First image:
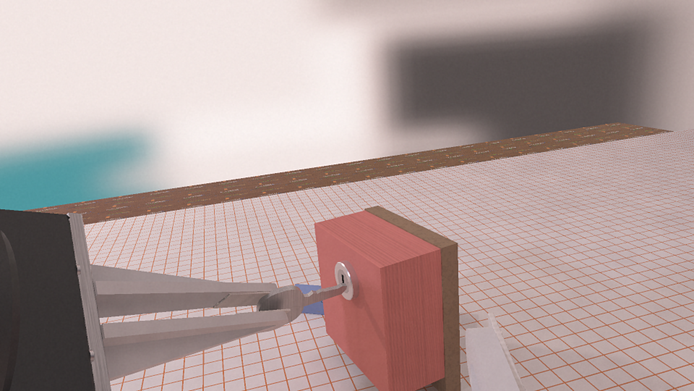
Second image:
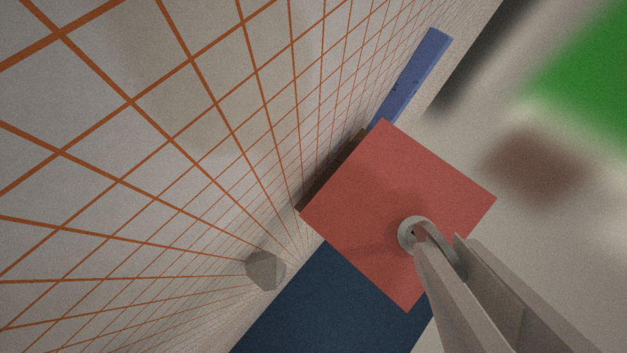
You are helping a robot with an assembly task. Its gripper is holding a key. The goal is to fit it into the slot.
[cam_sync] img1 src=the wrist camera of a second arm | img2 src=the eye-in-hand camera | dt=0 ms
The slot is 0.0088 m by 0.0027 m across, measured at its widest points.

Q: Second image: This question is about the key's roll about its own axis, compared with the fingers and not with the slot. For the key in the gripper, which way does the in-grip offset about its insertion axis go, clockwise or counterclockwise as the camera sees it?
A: counterclockwise
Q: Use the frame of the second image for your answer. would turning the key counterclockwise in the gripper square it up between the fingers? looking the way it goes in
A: no
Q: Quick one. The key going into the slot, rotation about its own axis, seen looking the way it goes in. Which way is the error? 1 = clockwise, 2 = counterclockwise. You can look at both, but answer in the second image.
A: 1
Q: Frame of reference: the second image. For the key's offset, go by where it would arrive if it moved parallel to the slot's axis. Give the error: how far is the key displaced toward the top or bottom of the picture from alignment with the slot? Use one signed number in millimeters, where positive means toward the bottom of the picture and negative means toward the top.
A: +5.4 mm
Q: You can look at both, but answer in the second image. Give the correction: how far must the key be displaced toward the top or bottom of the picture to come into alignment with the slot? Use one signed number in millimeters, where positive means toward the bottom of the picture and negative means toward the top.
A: -5.4 mm
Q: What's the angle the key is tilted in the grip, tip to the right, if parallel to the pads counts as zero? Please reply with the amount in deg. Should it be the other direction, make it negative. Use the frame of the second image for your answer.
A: 1
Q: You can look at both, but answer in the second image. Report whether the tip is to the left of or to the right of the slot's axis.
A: Left
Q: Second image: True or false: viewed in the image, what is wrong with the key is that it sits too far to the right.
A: False
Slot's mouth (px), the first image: (343,281)
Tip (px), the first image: (345,286)
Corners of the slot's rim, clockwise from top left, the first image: (341,273), (343,275), (344,288), (342,287)
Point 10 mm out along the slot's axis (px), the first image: (328,286)
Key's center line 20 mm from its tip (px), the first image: (314,296)
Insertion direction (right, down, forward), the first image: [0.88, -0.21, 0.42]
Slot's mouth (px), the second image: (418,235)
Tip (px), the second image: (412,245)
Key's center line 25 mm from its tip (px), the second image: (426,248)
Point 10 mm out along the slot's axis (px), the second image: (423,236)
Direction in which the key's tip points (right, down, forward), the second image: [0.13, 0.20, 0.97]
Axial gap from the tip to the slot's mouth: 1.8 mm
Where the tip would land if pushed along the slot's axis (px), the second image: (411,245)
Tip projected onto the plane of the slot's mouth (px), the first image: (348,285)
